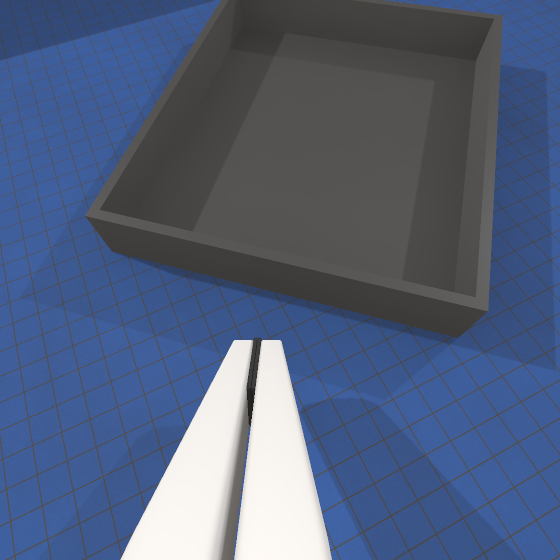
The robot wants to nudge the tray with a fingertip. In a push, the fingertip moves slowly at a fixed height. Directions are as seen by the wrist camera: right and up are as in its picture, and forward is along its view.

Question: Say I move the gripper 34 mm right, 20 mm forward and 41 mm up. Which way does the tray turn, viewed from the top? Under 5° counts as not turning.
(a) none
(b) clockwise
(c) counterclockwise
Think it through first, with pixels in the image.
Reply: The push goes from [258, 354] to [354, 233].
In the image, it goes mostly up.
The center of mass is at [322, 133]. Projected to the push's height, it's at [324, 108].
The push's line passes right of the center of mass.
Pushing up, right of the center of mass, turns it counterclockwise.
Answer: c
